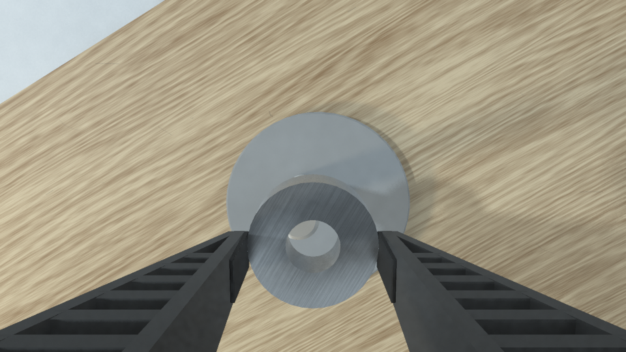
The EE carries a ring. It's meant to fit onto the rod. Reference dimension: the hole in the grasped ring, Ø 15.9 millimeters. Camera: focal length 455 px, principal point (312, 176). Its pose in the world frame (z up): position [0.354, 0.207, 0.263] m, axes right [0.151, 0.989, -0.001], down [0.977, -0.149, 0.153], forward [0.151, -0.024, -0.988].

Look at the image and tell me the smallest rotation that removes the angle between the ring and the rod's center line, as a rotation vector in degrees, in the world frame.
[0, -1, 0]
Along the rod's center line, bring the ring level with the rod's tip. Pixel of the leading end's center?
(313, 221)
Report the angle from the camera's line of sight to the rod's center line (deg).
14
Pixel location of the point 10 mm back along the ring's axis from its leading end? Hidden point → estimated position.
(313, 242)
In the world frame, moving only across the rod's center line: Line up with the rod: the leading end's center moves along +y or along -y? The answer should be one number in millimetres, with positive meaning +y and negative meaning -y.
-5.1
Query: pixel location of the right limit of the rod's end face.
(315, 220)
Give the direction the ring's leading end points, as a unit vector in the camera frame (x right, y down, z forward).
[0.00, -0.17, 0.99]
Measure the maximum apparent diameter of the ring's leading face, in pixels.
119
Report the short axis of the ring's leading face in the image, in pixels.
114
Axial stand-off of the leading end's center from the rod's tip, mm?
Hard to tell from nearly end-on: roughly 10 to 27 mm. A side view would help.
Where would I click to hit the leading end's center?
(313, 232)
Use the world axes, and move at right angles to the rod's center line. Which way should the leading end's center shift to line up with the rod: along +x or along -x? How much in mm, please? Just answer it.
1.0 mm -x
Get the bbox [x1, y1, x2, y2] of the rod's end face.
[281, 203, 315, 236]
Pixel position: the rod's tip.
(298, 220)
